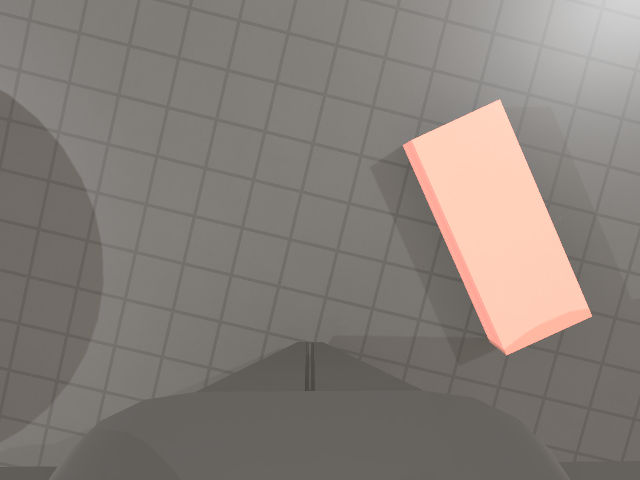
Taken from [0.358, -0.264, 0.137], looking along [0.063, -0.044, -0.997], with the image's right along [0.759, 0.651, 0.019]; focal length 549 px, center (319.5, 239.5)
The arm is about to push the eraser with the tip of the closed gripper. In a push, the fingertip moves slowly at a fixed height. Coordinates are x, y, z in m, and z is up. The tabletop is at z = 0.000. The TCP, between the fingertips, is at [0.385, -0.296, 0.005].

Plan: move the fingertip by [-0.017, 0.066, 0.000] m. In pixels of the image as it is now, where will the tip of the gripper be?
[434, 115]

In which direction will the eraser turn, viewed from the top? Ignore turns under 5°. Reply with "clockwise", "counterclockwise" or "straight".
clockwise
